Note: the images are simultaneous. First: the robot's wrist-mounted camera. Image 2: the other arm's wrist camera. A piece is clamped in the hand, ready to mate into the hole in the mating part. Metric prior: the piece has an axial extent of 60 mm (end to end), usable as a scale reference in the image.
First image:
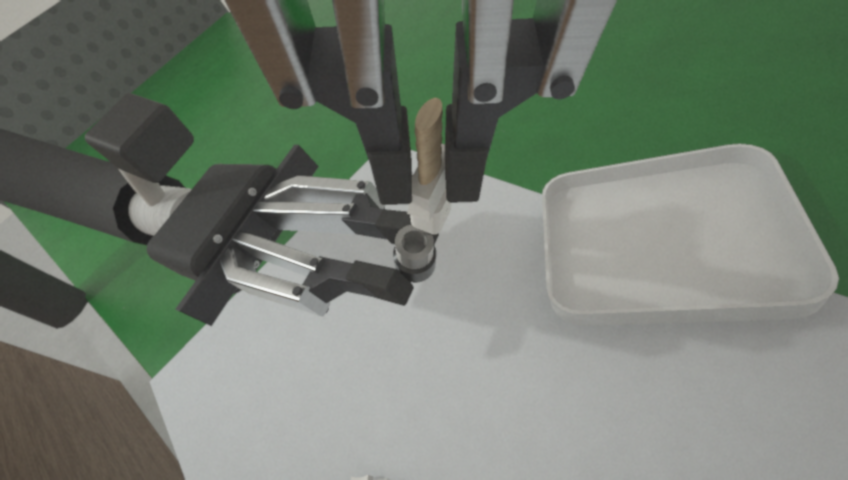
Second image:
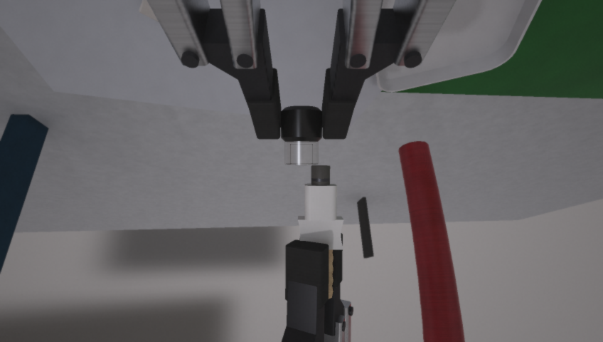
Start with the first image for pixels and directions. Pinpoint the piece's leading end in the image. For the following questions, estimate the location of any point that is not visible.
x=431, y=225
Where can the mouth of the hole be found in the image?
x=414, y=241
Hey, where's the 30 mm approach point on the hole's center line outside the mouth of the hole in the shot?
x=412, y=202
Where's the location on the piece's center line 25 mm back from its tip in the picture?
x=430, y=190
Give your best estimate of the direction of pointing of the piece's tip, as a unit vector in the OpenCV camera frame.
[0.03, 0.43, 0.90]
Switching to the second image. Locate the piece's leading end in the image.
x=320, y=165
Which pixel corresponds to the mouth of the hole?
x=301, y=163
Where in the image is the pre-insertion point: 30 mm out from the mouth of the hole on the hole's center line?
x=301, y=231
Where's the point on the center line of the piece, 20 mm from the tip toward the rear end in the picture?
x=320, y=209
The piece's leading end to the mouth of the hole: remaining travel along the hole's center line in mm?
0.9 mm
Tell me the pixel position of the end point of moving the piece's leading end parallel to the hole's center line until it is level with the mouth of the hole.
x=320, y=163
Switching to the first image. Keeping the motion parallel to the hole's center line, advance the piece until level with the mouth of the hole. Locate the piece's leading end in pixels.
x=431, y=226
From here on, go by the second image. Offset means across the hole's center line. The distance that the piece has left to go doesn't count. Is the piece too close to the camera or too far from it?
Too far
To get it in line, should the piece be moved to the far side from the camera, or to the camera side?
To the camera side, 3.8 mm.
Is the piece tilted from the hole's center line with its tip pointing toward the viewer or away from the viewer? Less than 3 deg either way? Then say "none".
none
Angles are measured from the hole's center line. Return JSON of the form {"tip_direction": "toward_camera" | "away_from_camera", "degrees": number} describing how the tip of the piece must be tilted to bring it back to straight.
{"tip_direction": "toward_camera", "degrees": 2}
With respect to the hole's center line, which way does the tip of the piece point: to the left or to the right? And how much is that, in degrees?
0 deg
